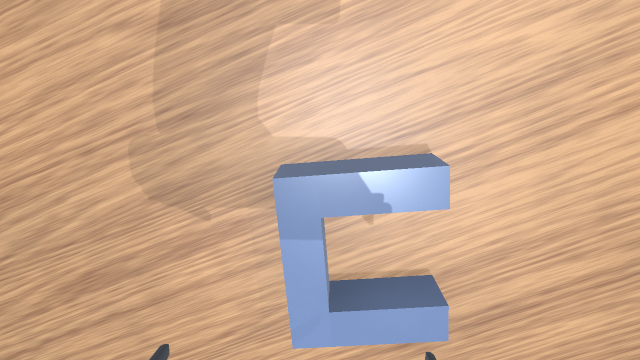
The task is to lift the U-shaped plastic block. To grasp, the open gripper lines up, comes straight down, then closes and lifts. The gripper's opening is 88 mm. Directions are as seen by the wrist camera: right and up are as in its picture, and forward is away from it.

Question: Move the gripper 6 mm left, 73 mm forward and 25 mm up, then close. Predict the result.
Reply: It's held firmly, and lifts cleanly.

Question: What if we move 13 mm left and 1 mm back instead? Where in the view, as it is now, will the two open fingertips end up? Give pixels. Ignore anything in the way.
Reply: (131, 350) and (389, 358)

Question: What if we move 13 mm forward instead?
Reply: (183, 332) and (414, 339)
